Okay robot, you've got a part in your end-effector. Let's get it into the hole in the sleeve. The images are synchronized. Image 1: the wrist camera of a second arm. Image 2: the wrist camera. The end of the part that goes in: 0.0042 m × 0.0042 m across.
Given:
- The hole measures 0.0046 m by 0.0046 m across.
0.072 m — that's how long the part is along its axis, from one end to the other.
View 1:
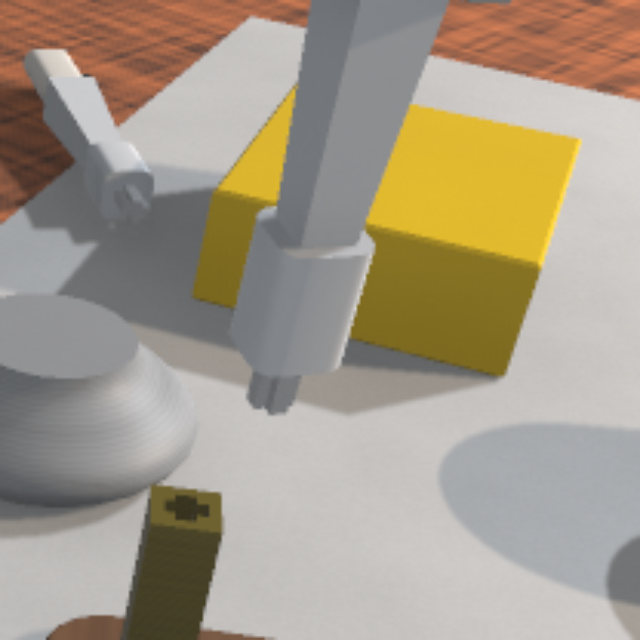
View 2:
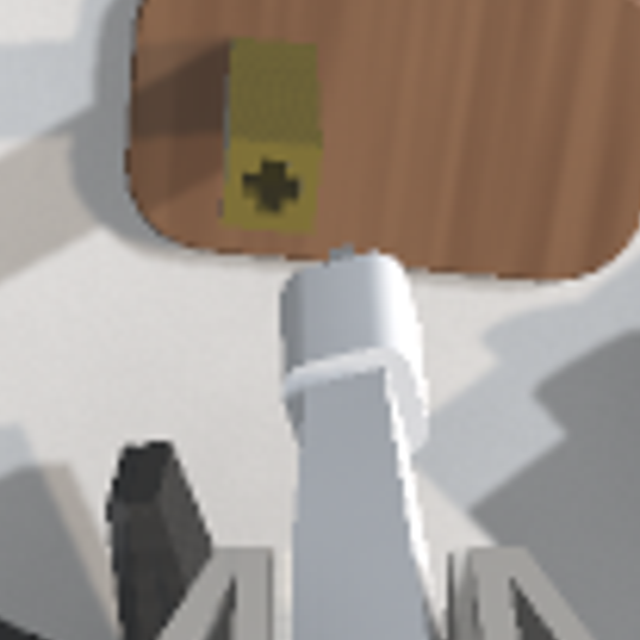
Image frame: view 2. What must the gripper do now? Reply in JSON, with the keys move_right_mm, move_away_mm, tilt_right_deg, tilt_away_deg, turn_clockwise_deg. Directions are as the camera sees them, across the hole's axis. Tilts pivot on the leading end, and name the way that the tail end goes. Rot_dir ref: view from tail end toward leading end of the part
{"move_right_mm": -5.6, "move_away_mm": -1.1, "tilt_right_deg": 0, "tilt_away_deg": -5, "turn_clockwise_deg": 21}

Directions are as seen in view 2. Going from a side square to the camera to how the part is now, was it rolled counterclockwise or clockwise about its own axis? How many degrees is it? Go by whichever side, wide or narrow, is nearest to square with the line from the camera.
Can't tell exactly from this view: probably between 7.0° clockwise and 23.0° counterclockwise. I'd look again from closer, or from another side.
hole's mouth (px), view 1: (186,508)
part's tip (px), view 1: (269,402)
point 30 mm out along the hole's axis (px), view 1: (243,246)
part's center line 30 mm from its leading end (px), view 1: (344,123)
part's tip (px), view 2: (348,269)
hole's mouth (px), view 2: (271,187)
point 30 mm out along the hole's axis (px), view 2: (273,356)
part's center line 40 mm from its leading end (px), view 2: (366,594)
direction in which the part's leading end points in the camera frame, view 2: [-0.01, -0.61, 0.79]
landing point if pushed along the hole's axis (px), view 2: (342,196)
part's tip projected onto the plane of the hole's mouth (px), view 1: (241,516)
